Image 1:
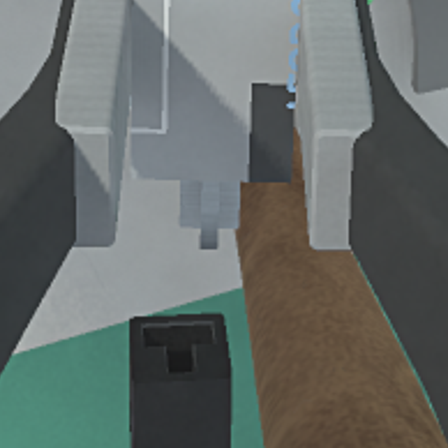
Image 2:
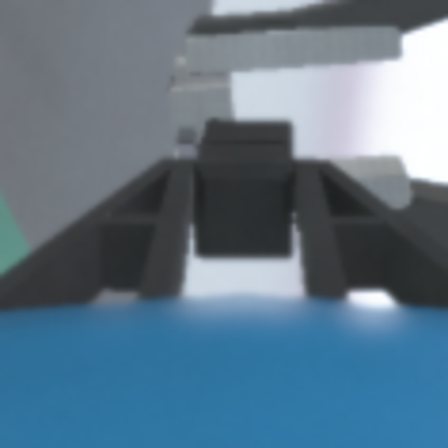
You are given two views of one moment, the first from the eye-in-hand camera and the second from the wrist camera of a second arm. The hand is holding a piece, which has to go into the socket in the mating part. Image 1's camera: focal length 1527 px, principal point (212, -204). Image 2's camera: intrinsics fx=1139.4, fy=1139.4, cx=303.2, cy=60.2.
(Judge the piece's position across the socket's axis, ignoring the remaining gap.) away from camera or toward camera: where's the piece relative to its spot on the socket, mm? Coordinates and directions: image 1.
away from camera, 7.7 mm
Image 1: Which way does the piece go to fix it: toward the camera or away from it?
Toward the camera, 7.7 mm.
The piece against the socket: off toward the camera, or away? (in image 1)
away
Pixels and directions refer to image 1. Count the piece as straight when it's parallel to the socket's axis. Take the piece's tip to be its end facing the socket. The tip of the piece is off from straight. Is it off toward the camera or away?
toward
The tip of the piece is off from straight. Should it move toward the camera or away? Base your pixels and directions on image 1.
away
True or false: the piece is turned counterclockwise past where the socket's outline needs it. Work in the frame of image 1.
False
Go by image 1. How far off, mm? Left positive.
-3.7 mm
